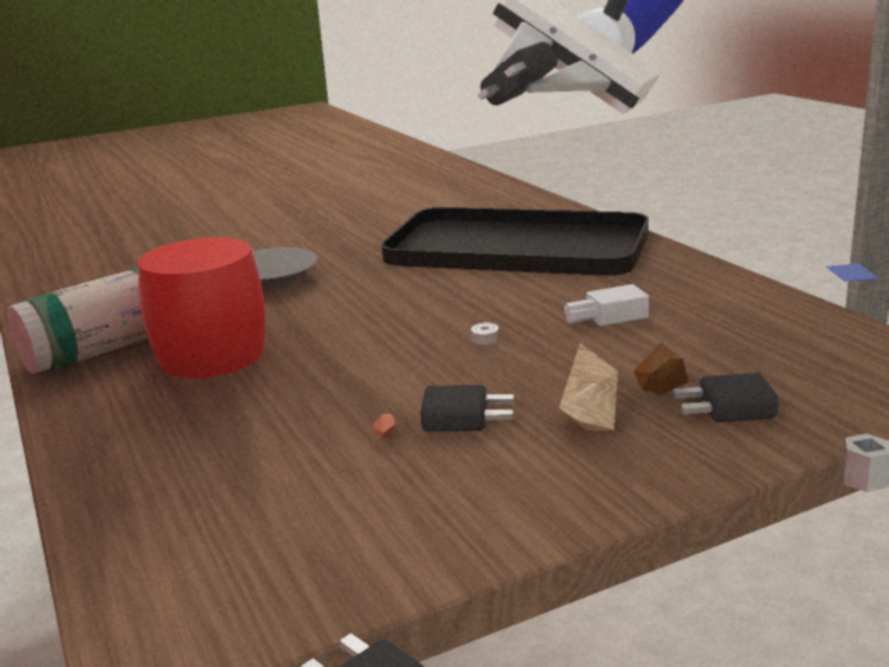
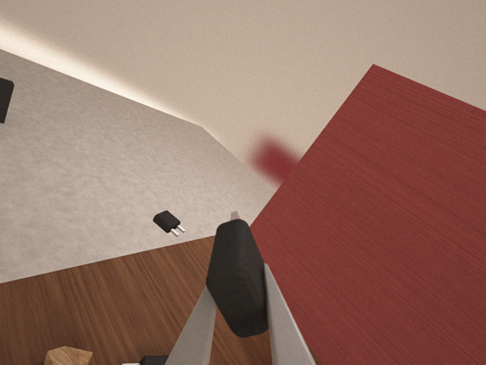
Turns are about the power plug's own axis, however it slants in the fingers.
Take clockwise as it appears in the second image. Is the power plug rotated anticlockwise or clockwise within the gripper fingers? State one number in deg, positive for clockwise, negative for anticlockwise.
-21
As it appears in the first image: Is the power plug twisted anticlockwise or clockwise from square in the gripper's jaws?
clockwise
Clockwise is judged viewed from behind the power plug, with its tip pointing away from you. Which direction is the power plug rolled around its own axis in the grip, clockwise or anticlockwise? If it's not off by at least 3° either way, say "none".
anticlockwise
